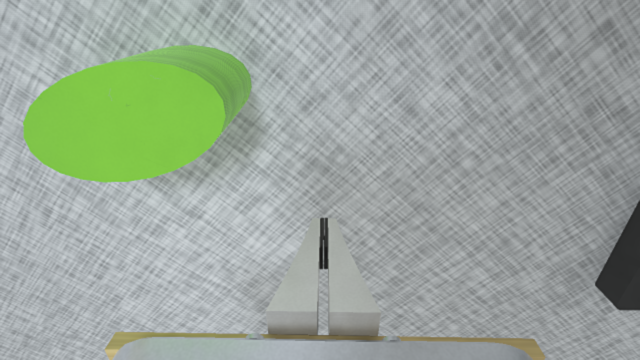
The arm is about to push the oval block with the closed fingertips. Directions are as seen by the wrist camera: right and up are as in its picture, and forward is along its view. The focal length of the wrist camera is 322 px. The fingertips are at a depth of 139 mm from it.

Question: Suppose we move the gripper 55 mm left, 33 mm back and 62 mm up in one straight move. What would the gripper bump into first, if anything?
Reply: The oval block

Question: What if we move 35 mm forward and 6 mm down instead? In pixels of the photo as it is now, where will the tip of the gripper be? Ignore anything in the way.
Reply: (323, 229)

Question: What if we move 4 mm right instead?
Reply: (334, 228)

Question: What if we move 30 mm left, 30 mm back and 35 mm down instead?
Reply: (234, 346)

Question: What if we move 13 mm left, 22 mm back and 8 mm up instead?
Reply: (290, 214)

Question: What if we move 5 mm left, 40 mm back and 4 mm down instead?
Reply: (309, 261)

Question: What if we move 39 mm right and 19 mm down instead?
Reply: (414, 273)

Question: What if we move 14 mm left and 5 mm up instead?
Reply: (292, 216)
